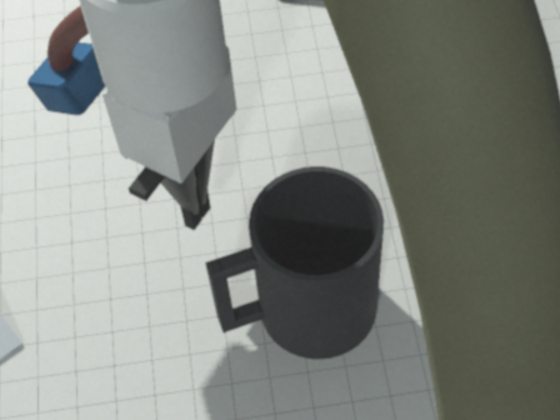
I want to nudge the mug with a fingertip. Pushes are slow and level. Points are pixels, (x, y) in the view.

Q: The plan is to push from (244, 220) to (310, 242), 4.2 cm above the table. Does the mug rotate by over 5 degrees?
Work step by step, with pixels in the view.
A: In the view, it goes mostly right.
The center of mass is at (308, 275).
The push's line passes above the center of mass.
Pushing right, above the center of mass, turns it clockwise.
Answer: Yes.
